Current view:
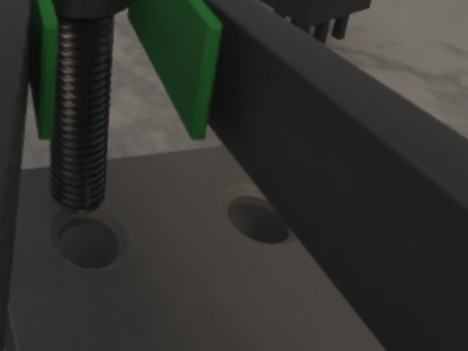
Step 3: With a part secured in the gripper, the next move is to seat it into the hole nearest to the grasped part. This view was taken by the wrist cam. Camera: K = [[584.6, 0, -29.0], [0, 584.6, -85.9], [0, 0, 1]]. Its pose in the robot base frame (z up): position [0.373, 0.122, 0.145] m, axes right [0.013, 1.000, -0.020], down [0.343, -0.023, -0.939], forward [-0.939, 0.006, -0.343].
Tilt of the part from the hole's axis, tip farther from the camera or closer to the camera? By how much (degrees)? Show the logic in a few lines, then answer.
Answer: If it were straight, the part would be seen about 45° from end-on
It's seen about 42° from end-on
Its top leans 45 - 42 = 3° closer to the camera, so its tip points farther from the camera
Answer: Farther, 3°

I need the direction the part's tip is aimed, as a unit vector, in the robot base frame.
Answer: [-0.04, 0.03, -1.00]

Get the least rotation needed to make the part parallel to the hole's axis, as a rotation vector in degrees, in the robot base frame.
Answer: [-2, -2, 0]

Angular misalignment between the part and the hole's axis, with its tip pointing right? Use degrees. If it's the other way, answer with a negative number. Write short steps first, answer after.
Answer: Tip at (77,191)
30 mm back along its center line: (80,76)
If it were straight, that would be at (83,72)
The difference has a component of 3.0 px left
At about 5.27 px/mm, that's 3.0 / 5.27 = 0.6 mm
Its top leans asin(0.6 / 30) = 1° that way, so its tip points right
Answer: +1

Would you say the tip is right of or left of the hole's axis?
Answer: Left

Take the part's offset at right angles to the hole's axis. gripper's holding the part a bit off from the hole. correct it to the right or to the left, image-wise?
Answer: to the right

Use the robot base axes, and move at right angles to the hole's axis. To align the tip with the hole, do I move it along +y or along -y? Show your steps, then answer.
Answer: Move right ≈ 2.9 mm, along [0.24, 0.97, 0.00]
Move farther from the camera ≈ -3.2 mm, along [-0.97, 0.24, 0.00]
y: 2.9 × 0.97 + -3.2 × 0.24 = 2.0 mm
Answer: +y

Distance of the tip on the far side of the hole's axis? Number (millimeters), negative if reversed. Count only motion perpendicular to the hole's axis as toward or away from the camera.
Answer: +3.2

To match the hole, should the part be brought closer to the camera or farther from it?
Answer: Closer

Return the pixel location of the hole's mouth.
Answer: (88,235)

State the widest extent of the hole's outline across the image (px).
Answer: 63 px

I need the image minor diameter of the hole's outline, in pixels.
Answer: 49 px

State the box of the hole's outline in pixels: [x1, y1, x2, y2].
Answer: [58, 210, 119, 262]

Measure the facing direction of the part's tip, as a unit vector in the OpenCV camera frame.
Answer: [0.05, 0.92, 0.38]

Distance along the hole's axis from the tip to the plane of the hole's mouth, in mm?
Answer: 8.1 mm

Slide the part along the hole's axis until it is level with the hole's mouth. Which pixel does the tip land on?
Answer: (75,220)
